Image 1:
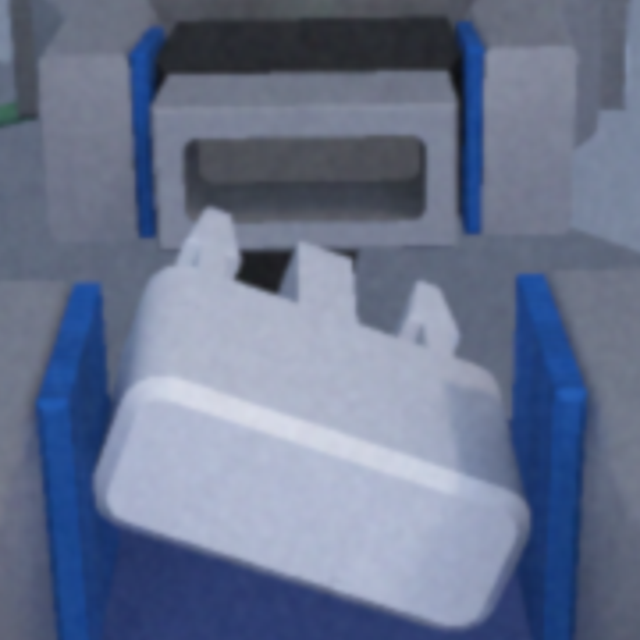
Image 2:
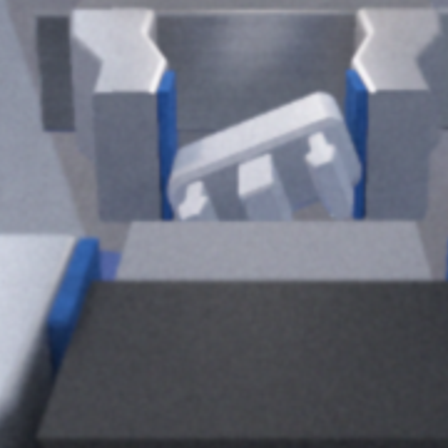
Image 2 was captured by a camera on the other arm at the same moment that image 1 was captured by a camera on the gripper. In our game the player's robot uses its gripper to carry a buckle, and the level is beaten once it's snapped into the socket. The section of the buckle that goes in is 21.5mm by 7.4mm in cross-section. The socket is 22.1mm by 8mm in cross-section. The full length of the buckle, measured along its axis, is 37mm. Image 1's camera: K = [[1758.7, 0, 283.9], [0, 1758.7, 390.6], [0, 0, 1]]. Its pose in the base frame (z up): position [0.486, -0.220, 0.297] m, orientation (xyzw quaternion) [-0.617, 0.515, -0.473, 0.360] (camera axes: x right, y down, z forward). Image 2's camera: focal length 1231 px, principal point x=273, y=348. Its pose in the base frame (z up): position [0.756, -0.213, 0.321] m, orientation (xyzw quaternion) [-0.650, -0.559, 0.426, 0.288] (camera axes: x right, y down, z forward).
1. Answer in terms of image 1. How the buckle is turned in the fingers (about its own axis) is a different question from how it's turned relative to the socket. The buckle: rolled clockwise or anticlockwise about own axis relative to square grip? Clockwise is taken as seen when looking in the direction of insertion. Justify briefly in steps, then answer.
Across its tip, its midline runs from x=190, y=248 to x=424, y=330
Square in the fingers, that would run from x=183, y=292 to x=433, y=287
So it's rolled about 22° clockwise
So: clockwise

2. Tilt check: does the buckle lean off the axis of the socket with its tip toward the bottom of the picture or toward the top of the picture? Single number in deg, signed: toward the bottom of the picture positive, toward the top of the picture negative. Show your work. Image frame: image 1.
Tip at x=308, y=289
30 mm back along its center line: x=311, y=465
If it were straight, that would be at x=298, y=429
The difference has a component of 36.1 px toward the bottom of the picture
At about 15.05 px/mm, that's 36.1 / 15.05 = 2.4 mm
Its tail end leans asin(2.4 / 30) = 5° that way, so its tip points toward the top of the picture
So: -5

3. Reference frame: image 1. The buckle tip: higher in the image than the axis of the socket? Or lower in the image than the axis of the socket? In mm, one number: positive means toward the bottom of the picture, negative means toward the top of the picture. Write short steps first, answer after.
Tip at x=308, y=289, socket at x=304, y=180
Gap along the axis ≈ 26.4 mm
Pushed straight in, it lands at x=314, y=207
Its miss has a component of 27.1 px toward the bottom of the picture
Scale that way ≈ 10.71 px/mm
Offset = 27.1 / 10.71 = 2.5 mm
So: 2.5

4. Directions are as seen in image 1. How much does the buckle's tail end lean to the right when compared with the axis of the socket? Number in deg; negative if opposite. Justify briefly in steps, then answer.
Tip at x=308, y=289
30 mm back along its center line: x=311, y=465
If it were straight, that would be at x=298, y=429
The difference has a component of 13.2 px to the right
At about 16.19 px/mm, that's 13.2 / 16.19 = 0.8 mm
Its tail end leans asin(0.8 / 30) = 2° that way, so its tip points to the left
So: 2

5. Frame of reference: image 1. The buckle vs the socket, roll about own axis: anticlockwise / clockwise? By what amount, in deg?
22° clockwise

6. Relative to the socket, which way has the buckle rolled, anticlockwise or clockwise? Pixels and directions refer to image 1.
clockwise

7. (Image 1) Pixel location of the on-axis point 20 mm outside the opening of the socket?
x=299, y=236

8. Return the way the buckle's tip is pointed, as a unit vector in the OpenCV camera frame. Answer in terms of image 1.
[0.01, -0.42, 0.91]

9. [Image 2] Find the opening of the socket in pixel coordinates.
x=273, y=283

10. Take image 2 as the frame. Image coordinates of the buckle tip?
x=267, y=217

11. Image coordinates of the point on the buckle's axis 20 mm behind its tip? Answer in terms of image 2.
x=264, y=178

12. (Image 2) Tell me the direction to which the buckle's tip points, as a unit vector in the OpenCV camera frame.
[0.03, 0.36, -0.93]

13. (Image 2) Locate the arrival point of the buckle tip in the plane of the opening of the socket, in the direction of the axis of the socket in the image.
x=265, y=306

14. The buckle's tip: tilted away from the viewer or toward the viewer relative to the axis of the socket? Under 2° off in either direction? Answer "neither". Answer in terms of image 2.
toward
